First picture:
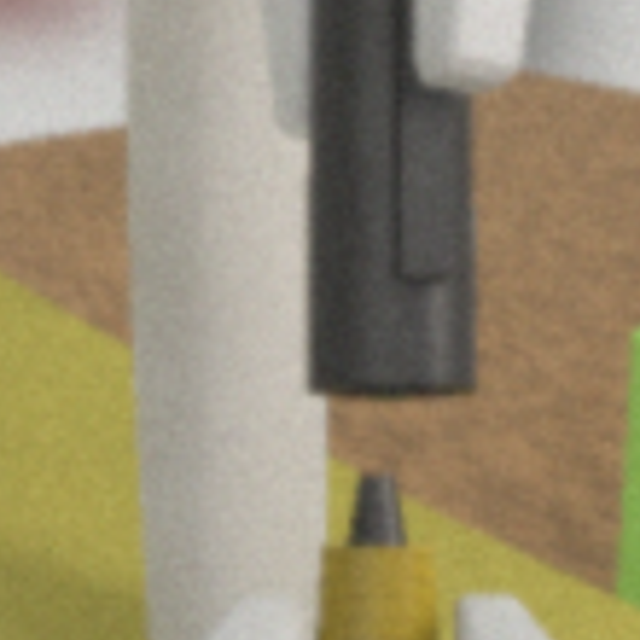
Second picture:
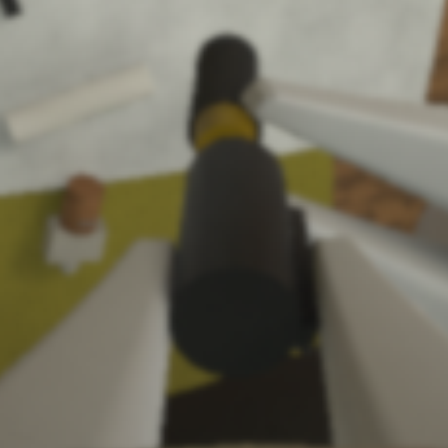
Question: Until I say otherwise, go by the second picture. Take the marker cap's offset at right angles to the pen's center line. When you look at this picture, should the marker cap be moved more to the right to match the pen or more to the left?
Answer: left
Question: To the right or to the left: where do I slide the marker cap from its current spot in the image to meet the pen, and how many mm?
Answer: To the left, 2 mm
